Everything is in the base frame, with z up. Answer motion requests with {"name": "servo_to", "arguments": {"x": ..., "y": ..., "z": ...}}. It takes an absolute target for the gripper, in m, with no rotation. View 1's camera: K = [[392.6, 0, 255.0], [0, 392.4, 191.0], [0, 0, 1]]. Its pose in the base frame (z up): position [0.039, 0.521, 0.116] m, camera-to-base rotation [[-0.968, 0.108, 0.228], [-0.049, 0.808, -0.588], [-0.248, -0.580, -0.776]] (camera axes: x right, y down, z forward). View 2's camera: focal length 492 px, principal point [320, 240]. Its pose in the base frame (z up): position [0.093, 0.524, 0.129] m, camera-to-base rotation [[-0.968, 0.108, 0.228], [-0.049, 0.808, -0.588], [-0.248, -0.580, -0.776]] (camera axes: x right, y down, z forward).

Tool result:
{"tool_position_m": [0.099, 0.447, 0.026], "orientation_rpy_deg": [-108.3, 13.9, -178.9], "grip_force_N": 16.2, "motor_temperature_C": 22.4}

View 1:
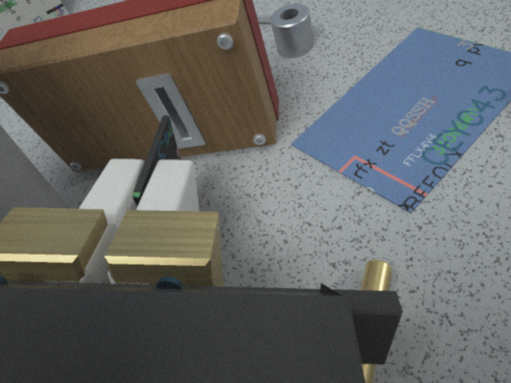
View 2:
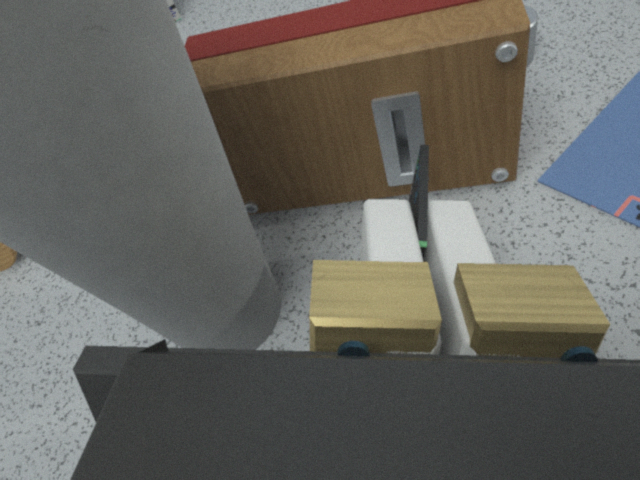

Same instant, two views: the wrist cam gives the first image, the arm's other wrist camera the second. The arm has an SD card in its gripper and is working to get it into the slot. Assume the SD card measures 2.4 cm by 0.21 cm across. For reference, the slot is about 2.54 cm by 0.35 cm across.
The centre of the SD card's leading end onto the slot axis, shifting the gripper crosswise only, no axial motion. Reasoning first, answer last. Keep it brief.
Now at [0.099, 0.447, 0.026]
Move by [0.004, 0.000, -0.002]
x: 0.099 + 0.004 = 0.103
y: 0.447 + 0.000 = 0.447
z: 0.026 - 0.002 = 0.024
Answer: {"name": "servo_to", "arguments": {"x": 0.103, "y": 0.447, "z": 0.024}}
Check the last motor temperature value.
22.4 C
